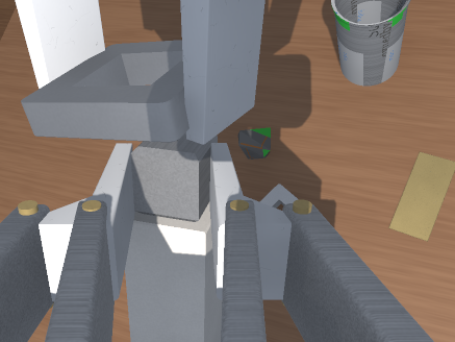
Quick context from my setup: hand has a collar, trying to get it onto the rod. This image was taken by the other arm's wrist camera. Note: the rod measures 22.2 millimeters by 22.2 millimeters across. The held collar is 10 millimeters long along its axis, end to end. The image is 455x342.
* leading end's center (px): [143, 102]
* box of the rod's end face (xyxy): [138, 126, 210, 153]
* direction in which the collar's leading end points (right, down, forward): [0.19, 0.82, 0.54]
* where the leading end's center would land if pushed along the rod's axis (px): [146, 162]
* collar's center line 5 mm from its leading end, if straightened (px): [142, 83]

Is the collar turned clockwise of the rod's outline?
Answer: Yes.

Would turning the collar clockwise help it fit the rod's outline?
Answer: No.

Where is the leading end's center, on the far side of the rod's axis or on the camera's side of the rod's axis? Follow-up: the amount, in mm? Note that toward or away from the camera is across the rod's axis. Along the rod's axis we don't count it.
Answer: camera's side, 17 mm

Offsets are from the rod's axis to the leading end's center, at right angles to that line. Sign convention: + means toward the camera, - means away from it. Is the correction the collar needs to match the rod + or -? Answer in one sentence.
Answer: The correction is -.

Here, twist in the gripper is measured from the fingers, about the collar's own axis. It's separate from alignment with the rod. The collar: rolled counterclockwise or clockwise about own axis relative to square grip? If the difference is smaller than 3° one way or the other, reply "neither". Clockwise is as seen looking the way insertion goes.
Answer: counterclockwise

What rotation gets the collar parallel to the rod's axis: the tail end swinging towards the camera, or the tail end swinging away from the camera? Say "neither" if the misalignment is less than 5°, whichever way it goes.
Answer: neither

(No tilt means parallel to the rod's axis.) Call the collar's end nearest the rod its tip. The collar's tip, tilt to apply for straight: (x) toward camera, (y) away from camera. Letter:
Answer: x

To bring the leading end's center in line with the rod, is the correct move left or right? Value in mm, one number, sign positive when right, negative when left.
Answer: +9
